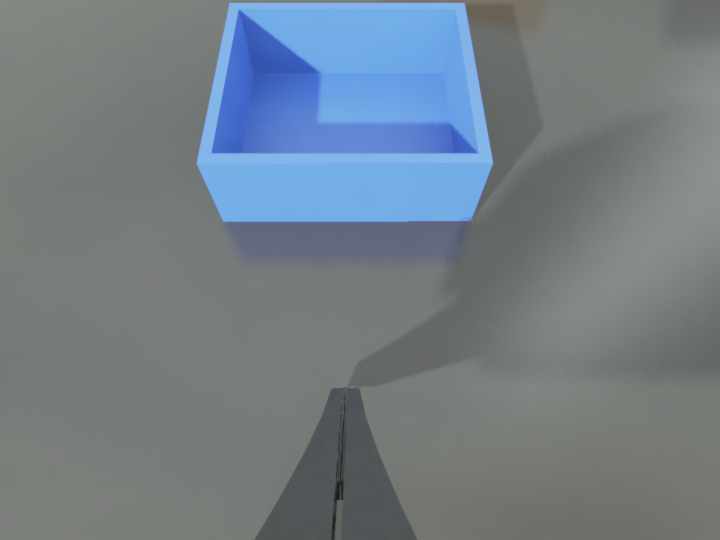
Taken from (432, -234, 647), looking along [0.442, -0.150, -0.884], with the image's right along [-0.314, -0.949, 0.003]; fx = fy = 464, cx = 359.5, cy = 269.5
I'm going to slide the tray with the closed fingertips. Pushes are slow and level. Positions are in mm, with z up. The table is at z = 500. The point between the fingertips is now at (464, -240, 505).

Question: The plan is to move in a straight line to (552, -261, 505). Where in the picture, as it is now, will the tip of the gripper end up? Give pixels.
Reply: (328, 162)

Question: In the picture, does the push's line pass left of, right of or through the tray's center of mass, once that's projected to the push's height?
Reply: Left of it

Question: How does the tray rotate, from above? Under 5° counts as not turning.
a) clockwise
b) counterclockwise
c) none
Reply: a
